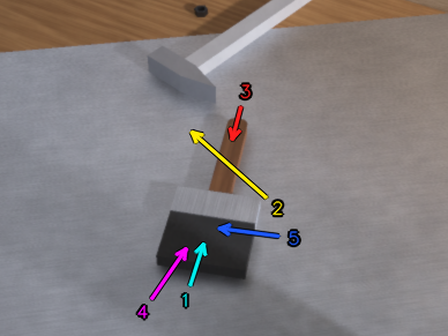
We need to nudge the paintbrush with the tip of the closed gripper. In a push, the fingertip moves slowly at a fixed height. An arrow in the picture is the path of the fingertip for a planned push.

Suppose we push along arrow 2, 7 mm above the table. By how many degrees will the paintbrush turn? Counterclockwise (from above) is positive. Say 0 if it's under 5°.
27
